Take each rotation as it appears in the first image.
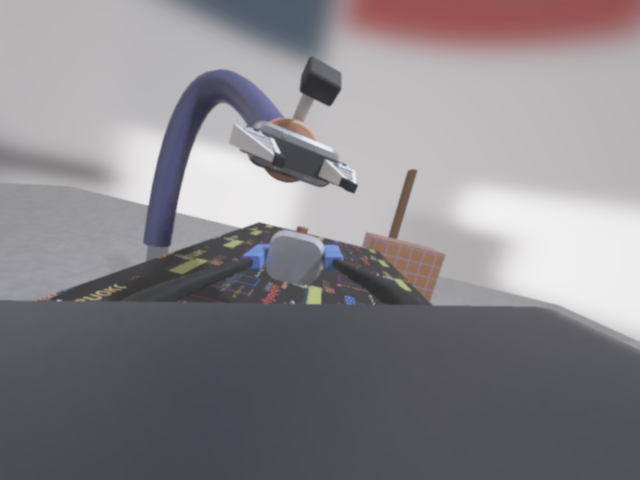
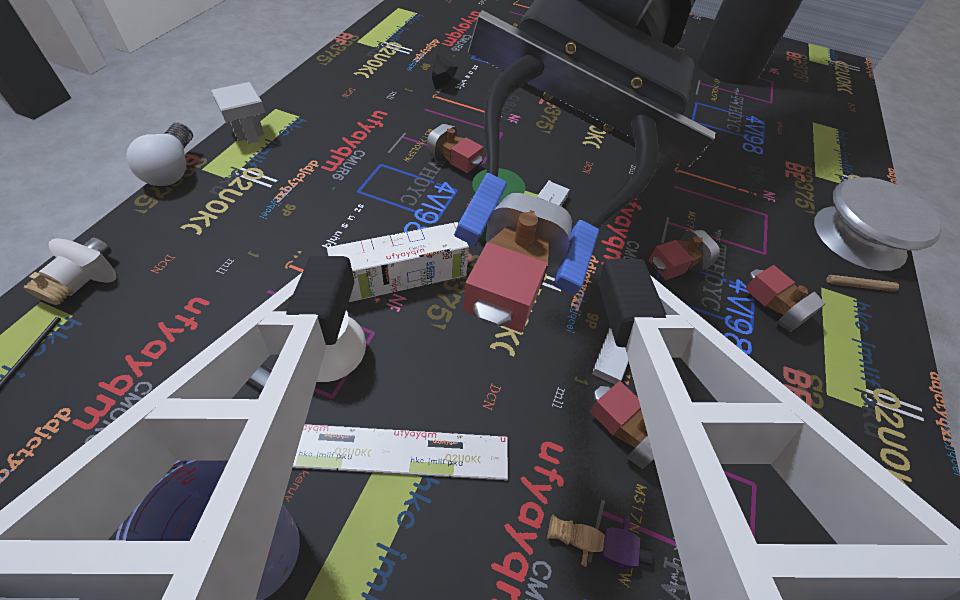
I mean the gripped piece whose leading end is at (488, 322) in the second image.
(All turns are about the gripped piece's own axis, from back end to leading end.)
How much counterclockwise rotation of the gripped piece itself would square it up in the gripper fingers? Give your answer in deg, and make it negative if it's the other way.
+13
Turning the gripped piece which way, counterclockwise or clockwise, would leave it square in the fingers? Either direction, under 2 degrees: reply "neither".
counterclockwise
